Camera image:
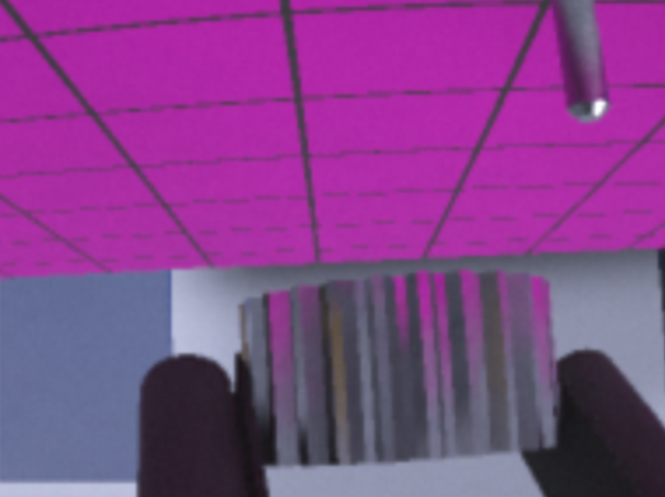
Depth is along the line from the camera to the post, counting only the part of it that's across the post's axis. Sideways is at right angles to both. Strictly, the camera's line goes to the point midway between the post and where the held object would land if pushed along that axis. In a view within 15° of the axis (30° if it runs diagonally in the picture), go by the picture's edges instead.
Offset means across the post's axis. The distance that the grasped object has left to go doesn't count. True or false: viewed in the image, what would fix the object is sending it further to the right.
True
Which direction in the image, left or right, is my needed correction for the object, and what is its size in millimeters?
Right, 21.4 mm
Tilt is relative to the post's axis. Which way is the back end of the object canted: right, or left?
It's canted right.
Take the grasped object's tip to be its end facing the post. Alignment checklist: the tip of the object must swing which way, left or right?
right
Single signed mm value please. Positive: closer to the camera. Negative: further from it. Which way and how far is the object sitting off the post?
17.4
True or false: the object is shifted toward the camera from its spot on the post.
True
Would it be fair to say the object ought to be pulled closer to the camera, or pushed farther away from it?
pushed
